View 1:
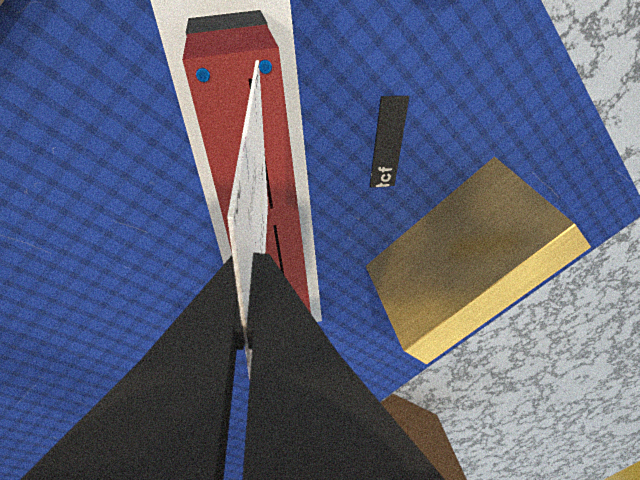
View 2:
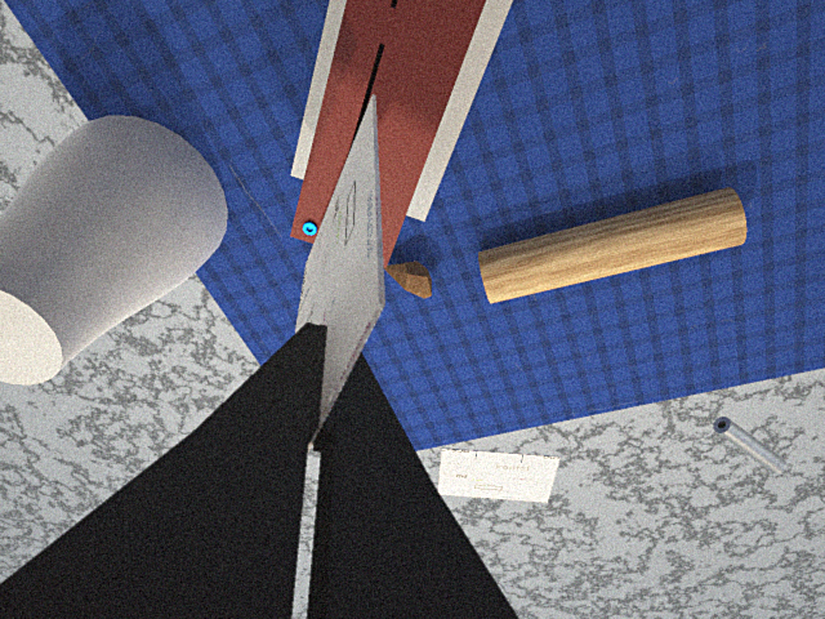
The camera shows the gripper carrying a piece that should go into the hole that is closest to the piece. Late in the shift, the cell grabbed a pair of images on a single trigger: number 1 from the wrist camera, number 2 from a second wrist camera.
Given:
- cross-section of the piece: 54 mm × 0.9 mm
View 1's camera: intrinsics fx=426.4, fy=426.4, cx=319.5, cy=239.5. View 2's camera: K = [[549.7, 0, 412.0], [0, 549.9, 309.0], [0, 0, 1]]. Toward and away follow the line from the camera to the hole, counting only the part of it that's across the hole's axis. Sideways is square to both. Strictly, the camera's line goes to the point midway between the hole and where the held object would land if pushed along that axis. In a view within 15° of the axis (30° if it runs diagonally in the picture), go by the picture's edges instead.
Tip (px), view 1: (262, 140)
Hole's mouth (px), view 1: (262, 150)
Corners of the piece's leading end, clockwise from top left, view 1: (256, 65), (259, 65), (267, 201), (265, 202)
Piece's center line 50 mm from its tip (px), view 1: (254, 223)
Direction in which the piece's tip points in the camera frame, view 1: [-0.07, -0.61, 0.79]
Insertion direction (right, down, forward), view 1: [-0.20, -0.59, 0.78]
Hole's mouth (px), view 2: (354, 143)
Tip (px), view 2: (337, 187)
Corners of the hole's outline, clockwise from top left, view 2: (378, 46), (383, 48), (333, 222), (329, 220)
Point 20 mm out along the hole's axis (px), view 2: (342, 169)
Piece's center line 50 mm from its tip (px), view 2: (327, 295)
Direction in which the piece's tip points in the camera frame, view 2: [-0.07, -0.61, 0.79]
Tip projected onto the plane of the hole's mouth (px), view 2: (344, 171)
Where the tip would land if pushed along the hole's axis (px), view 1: (259, 127)
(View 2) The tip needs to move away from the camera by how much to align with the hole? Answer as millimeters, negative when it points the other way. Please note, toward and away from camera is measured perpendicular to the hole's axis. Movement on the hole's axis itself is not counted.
-9.1
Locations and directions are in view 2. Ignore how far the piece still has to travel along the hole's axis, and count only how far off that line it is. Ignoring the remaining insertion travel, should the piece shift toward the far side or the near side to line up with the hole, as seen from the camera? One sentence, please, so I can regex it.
It should shift toward the near side.
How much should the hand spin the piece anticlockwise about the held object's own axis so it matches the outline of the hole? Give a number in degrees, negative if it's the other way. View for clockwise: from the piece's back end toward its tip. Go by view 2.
5
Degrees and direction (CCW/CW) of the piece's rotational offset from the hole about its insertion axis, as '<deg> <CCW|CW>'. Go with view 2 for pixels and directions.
5 CW
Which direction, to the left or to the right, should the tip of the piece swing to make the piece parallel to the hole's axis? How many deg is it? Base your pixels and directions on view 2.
Right, 8°
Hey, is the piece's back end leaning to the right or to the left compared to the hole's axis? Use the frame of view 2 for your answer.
Right
